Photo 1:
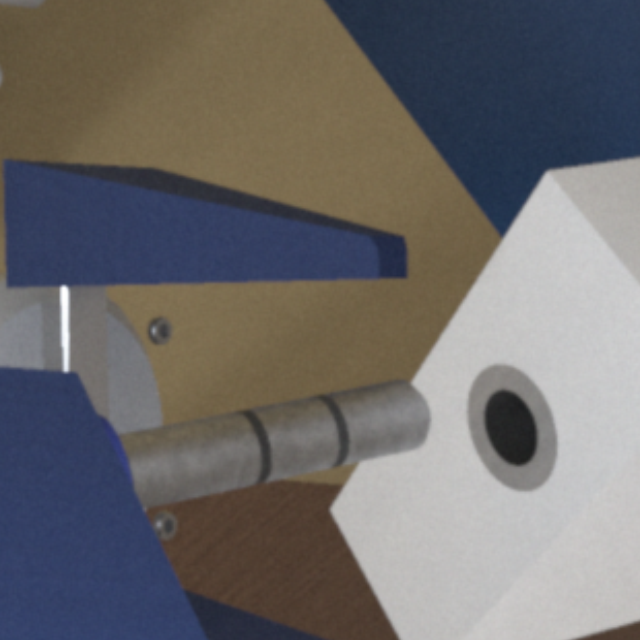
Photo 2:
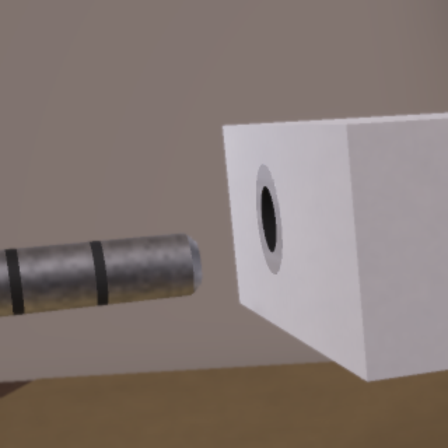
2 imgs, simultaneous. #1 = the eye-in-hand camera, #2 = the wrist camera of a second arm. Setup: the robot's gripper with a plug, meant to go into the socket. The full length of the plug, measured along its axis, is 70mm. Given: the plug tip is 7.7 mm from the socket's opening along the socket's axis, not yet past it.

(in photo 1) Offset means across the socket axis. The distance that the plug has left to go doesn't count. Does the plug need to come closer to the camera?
Yes.
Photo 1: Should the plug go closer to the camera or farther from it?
Closer
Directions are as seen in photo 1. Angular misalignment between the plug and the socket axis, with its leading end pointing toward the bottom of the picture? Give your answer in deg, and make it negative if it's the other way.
0
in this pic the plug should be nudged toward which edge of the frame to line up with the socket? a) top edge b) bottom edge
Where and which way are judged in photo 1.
b
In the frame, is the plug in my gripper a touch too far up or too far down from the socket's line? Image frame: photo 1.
up
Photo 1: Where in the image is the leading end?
(415, 412)
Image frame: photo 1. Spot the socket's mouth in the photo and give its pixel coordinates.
(510, 427)
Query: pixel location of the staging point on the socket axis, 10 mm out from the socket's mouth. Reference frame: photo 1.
(416, 448)
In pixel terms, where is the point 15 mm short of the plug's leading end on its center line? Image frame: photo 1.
(267, 443)
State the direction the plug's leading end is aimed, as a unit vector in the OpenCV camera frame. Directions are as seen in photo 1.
[0.94, -0.14, 0.30]
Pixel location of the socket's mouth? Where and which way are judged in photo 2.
(269, 219)
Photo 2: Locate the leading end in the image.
(197, 263)
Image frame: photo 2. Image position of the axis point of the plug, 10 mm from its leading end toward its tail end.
(92, 273)
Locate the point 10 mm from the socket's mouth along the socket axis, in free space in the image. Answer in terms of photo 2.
(168, 228)
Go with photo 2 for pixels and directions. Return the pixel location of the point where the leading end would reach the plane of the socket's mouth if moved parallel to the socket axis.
(273, 255)
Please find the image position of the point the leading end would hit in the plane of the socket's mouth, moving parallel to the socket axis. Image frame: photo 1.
(485, 398)
